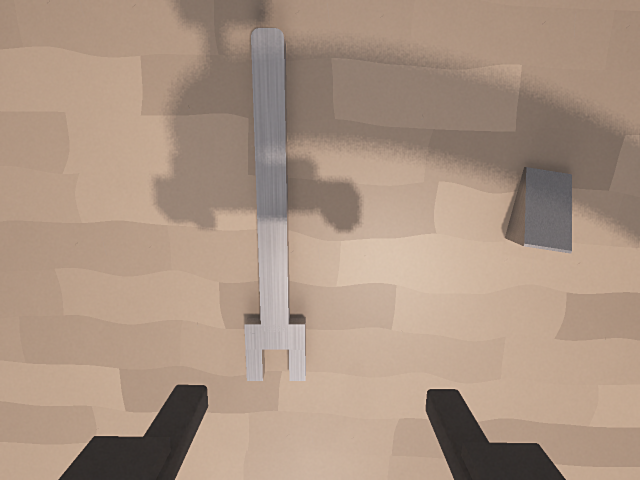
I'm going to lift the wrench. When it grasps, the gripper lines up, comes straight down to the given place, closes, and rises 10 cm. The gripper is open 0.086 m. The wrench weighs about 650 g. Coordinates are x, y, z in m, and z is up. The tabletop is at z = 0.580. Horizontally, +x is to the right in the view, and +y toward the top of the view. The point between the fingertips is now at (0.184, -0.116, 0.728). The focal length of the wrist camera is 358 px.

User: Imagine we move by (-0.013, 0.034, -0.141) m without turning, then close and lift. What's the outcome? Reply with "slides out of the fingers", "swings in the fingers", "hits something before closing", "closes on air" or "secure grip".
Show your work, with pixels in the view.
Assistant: Open fingertips: (245, 236) and (358, 238)
Their height above the table: 0.007 m
Way in: clear.
The fingers overlap it by 0.006 m from their tips.
Width at the pads: 0.021 m
Once gripped, the pads press on it head-on.
Weight: about 650 g
Center of mass: (273, 238), 0.001 m horizontally from the middle of where it's gripped
The pads can hold that.
Answer: secure grip

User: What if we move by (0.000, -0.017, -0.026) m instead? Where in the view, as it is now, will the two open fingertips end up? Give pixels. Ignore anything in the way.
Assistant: (227, 393) and (407, 396)

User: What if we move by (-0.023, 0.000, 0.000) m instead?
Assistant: (150, 396) and (367, 400)

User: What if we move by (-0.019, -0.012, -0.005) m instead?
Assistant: (168, 415) and (376, 418)

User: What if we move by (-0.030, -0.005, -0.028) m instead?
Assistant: (163, 367) and (344, 370)
